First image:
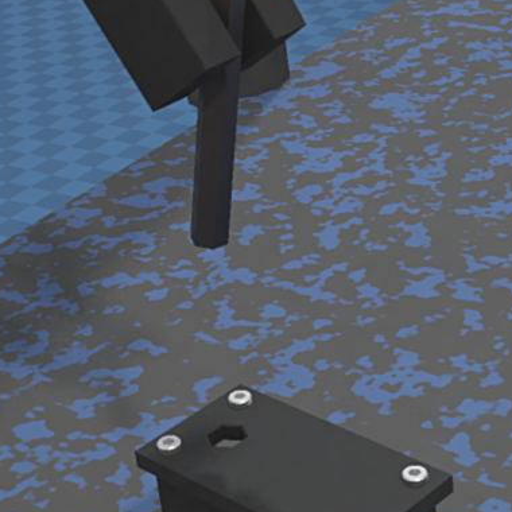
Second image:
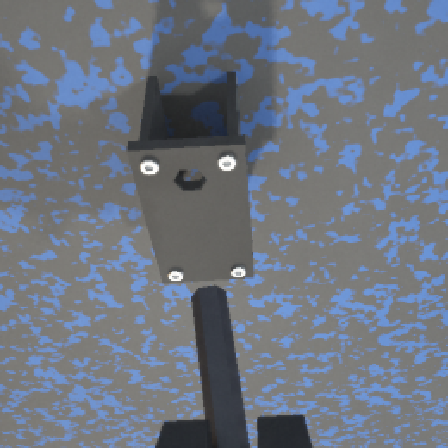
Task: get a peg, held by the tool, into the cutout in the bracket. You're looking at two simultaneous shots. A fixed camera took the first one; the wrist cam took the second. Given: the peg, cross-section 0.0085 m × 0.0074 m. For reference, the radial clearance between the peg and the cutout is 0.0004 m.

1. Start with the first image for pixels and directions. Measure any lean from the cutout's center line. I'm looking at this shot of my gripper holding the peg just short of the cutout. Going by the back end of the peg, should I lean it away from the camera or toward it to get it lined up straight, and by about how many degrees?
Away from the camera, 1.8°
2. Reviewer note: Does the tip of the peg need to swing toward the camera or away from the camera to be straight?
The tip needs to swing 1.8° toward the camera.
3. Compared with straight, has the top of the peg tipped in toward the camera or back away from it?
It has tipped 1.8 degrees in toward the camera.
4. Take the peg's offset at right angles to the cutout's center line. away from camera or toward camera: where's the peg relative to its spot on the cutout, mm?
away from camera, 7.5 mm
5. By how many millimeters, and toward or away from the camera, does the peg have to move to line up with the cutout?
7.5 mm toward the camera.
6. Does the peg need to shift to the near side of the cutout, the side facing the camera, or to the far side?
near
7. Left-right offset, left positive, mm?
-2.1 mm
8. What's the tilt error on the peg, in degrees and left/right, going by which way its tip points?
10.2° left
